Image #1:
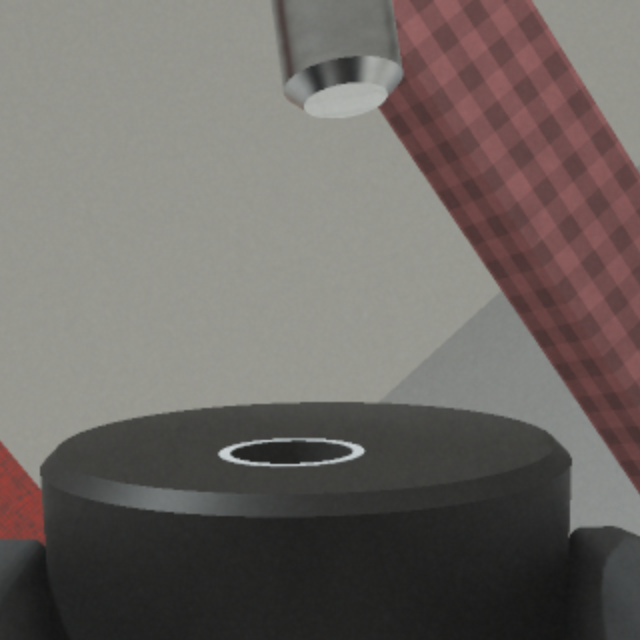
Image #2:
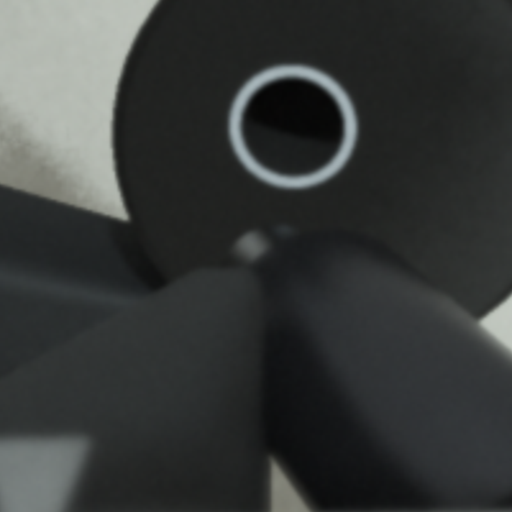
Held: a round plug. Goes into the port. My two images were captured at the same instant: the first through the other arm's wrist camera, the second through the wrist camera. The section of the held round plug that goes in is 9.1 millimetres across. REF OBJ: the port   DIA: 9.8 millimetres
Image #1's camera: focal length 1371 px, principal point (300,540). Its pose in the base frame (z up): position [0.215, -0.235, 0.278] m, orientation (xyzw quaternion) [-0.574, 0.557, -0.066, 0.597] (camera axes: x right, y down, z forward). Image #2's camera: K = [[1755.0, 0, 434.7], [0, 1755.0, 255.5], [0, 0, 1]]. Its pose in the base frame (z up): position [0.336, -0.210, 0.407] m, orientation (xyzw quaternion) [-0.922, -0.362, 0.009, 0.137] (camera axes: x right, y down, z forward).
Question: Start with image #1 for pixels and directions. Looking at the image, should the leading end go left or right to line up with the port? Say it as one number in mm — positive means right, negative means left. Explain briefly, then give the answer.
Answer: Leading end at (345,101), port at (291,452)
Gap along the axis ≈ 26.6 mm
Pushed straight in, it lands at (349,449)
Its miss has a component of 58.0 px right
Scale that way ≈ 12.55 px/mm
Offset = 58.0 / 12.55 = 4.6 mm
So: -4.6
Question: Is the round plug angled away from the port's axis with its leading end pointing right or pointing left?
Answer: Right
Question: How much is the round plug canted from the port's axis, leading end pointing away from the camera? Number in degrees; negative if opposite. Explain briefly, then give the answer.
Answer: If it were straight, the round plug would be seen about 93° from end-on
It's seen about 112° from end-on
Its rear end leans 112 - 93 = 19° away from the camera, so its leading end points toward the camera
So: -19
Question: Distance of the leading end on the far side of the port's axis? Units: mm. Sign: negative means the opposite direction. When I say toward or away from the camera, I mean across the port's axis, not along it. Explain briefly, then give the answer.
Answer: Image #1: leading end at (345,101), port at (291,452)
Image #2: leading end at (268,276), port at (292,127)
Let g be the gap along the axis, d the offset away from image #1's camera, and s the offset to the right in image #1
s ≈ 4.6 mm
In image #1 it looks 26.2 mm out along the axis: 0.98 g + 0.19 d = 26.2
In image #2 it looks 0.7 mm across the axis (right is positive): 1.0 d - 0.03 s = 0.7
Solving: g = 26.6 mm, d = 0.8 mm
So: 0.8
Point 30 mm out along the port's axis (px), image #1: (282,53)
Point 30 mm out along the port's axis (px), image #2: (268,235)
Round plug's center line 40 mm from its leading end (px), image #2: (456,481)
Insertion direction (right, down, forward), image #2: [-0.01, -0.34, 0.94]
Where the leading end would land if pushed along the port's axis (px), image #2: (289,175)
